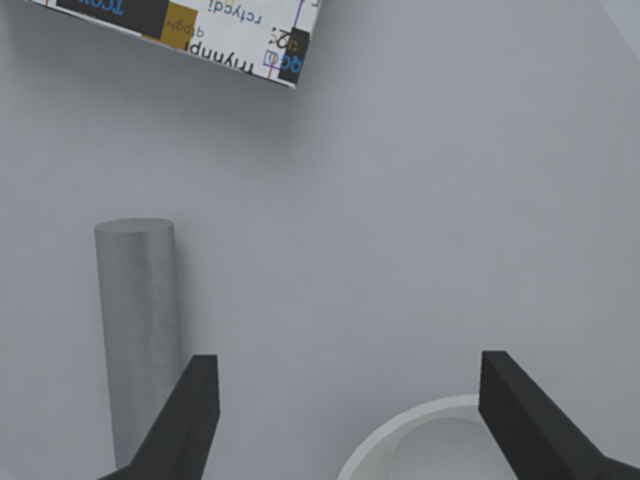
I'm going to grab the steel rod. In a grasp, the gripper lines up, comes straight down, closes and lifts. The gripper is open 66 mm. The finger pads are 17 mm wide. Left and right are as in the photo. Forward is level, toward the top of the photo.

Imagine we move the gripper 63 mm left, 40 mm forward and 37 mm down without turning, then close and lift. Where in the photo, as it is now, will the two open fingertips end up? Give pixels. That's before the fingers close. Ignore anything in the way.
(23, 205) and (244, 203)

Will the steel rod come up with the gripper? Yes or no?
No

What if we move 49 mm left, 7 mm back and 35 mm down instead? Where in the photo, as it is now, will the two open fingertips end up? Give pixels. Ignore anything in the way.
(79, 355) and (289, 352)

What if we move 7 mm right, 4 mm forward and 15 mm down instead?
(250, 347) and (488, 344)

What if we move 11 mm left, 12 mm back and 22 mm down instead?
(196, 386) and (418, 383)

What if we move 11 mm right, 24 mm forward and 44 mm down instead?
(270, 250) and (475, 248)

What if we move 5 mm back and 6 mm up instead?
(216, 413) and (485, 409)

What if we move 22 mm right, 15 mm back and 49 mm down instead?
(307, 355) and (497, 352)
